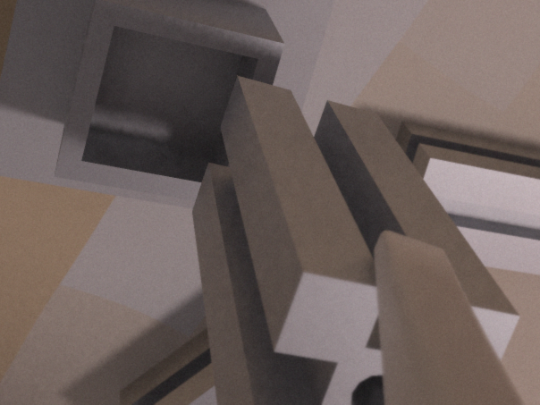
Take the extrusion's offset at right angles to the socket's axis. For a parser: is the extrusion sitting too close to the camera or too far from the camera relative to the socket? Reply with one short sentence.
It is too far from the camera.
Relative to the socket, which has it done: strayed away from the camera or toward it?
away
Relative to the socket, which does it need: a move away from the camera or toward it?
toward
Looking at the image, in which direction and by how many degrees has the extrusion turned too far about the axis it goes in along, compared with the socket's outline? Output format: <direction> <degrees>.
clockwise 3
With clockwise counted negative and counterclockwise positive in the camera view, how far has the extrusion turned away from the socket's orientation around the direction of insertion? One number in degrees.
-3°
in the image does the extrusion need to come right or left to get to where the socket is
left
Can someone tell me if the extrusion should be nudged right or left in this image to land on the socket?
It should be nudged left.
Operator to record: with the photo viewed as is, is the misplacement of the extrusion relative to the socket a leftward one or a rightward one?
Rightward
